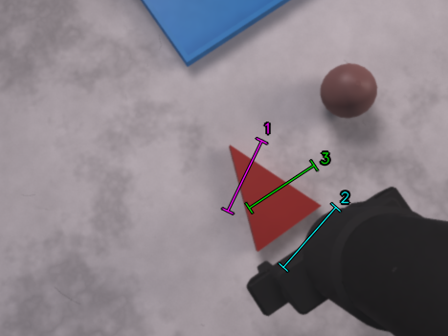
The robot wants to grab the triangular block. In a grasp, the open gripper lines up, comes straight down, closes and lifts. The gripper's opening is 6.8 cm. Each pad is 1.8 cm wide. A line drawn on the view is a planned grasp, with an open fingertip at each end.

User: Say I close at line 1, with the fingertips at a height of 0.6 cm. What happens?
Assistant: It's held firmly, and lifts cleanly.
